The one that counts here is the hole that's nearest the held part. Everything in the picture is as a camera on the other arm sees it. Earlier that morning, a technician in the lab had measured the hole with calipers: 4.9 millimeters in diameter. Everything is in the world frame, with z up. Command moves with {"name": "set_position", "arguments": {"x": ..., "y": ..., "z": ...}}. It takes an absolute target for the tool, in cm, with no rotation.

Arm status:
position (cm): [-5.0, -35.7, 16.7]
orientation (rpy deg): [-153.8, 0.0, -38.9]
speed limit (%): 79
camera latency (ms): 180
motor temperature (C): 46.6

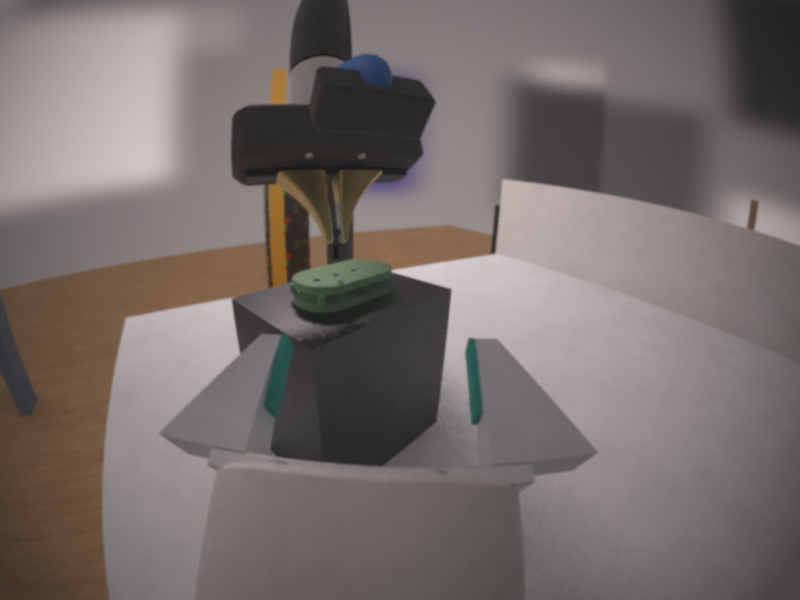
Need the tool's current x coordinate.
-5.0

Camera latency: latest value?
180 ms
